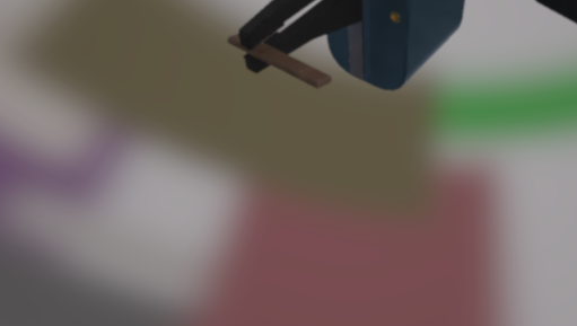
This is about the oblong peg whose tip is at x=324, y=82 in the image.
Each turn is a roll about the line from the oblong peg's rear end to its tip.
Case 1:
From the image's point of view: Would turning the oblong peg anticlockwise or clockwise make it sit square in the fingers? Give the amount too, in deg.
19.7° anticlockwise
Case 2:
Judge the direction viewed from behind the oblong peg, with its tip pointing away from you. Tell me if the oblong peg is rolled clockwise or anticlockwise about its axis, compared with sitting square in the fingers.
anticlockwise
